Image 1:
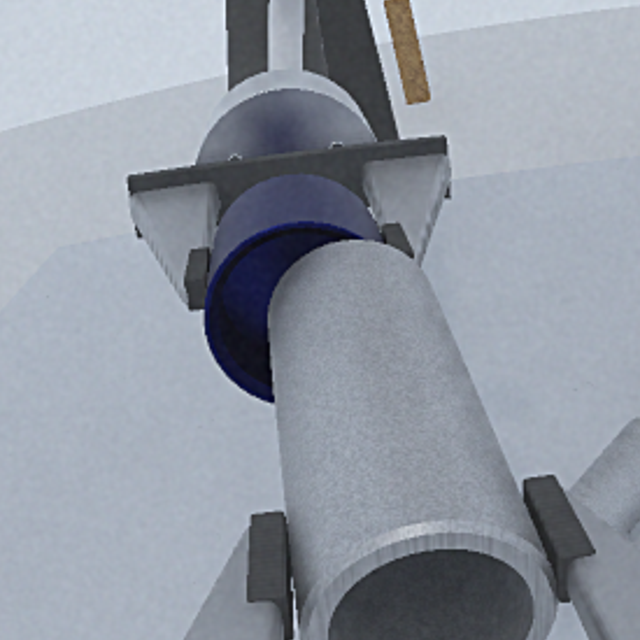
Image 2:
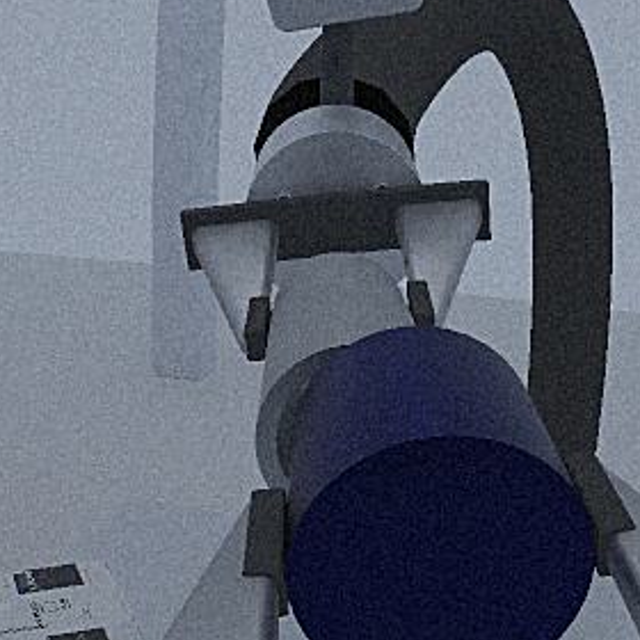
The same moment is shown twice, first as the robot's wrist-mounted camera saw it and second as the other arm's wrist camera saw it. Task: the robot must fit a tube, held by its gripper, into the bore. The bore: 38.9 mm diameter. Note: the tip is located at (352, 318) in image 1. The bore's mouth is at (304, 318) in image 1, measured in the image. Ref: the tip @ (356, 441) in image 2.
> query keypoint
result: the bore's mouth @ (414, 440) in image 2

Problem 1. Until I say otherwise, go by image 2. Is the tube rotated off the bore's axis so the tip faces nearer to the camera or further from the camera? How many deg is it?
nearer, 5°
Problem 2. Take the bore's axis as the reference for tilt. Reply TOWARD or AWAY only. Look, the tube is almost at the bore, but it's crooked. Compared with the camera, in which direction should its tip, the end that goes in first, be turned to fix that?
AWAY
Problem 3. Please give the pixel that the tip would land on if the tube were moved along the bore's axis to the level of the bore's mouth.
(356, 448)
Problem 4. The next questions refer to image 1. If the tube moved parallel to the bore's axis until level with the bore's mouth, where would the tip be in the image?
(351, 314)
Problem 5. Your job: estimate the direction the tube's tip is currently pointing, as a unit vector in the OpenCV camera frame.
[-0.16, -0.53, 0.83]
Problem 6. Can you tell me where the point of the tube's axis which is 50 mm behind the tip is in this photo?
(385, 445)
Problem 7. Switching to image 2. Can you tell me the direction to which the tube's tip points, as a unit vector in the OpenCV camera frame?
[0.11, 0.29, -0.95]
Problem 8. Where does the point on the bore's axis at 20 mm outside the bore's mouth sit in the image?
(404, 396)
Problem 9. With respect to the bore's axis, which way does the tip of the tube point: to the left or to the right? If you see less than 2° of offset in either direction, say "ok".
ok
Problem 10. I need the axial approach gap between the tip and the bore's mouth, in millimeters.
2.8 mm
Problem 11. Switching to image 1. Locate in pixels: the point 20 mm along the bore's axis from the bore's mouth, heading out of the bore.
(308, 355)
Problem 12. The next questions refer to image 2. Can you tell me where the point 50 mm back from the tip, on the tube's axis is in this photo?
(345, 365)
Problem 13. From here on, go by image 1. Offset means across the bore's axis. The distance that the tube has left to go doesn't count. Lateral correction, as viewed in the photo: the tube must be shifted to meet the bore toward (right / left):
Left
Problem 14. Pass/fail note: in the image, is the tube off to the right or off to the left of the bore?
Off to the right
